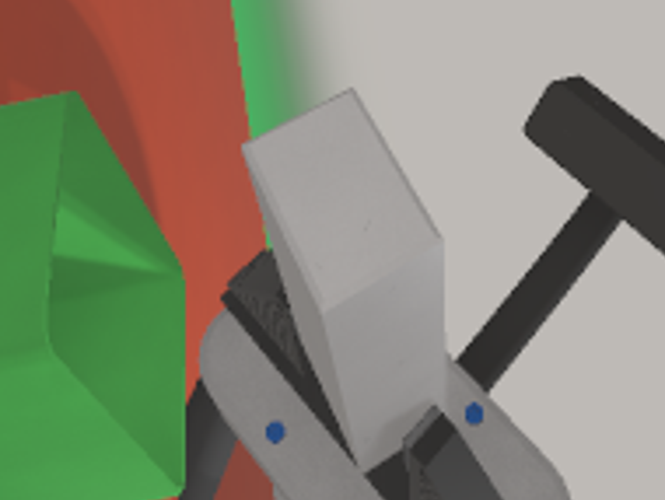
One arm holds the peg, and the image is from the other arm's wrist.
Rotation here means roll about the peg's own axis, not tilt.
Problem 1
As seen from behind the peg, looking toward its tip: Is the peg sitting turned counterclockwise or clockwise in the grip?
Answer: Counterclockwise
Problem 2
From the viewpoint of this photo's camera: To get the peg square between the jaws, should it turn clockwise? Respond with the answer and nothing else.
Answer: No
